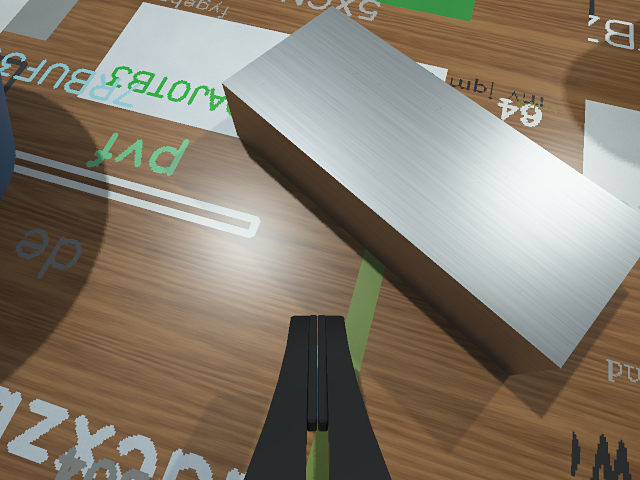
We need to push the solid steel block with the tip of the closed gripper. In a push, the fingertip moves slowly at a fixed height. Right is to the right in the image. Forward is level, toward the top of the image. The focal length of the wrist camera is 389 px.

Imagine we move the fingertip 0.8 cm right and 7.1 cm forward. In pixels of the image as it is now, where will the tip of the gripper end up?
[337, 136]

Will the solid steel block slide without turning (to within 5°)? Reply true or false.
false
